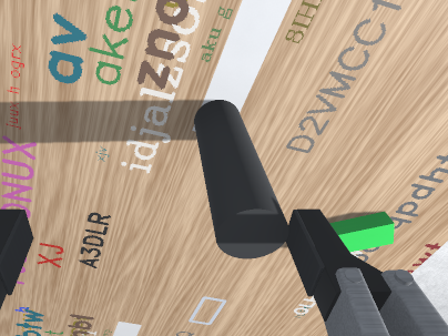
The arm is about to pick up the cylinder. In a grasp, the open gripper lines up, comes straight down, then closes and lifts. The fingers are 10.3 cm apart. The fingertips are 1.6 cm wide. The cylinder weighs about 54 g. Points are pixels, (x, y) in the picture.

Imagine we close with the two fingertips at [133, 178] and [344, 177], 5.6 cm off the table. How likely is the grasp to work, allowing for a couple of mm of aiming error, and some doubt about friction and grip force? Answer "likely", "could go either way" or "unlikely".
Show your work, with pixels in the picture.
Way in: clear.
The fingers overlap it by 3.7 cm from their tips.
Width at the pads: 2.8 cm
Once gripped, the pads press on it head-on.
Weight: about 54 g
Center of mass: [230, 165], 0.1 cm horizontally from the middle of where it's gripped
The pads can hold that.
Answer: likely
